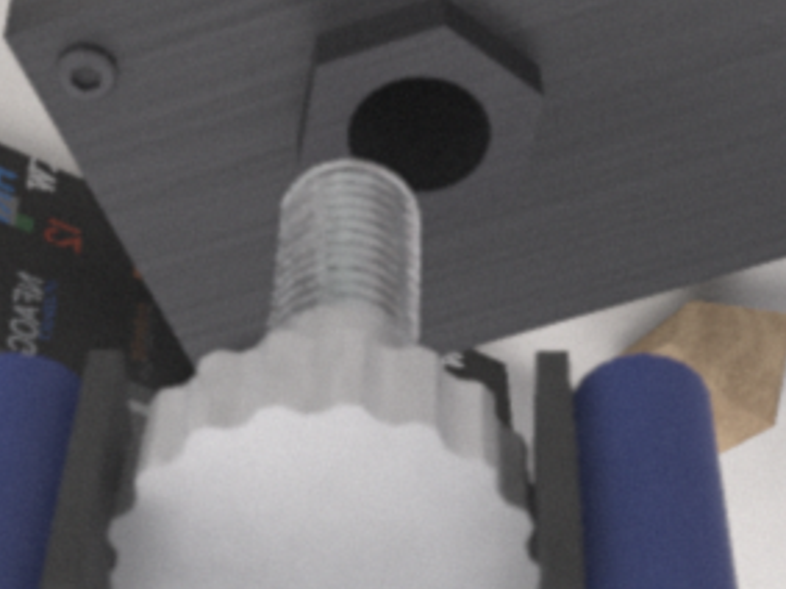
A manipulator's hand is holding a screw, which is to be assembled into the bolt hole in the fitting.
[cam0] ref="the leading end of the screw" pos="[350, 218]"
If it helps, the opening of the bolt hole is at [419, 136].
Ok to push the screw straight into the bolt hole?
Not yet. Tilt the screw's back end 2.7° right and 9.0° to the far side, pivoting on its leading end. Shift the screw 6.3 mm right and 1.7 mm to the far side. Then guide it straight in.
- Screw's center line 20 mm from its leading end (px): [341, 348]
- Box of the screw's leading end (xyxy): [282, 158, 418, 277]
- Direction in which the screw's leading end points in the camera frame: [0.00, -0.57, 0.82]
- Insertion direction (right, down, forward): [-0.05, -0.69, 0.72]
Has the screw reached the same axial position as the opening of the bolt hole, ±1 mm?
No
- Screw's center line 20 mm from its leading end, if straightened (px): [355, 380]
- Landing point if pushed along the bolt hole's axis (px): [348, 123]
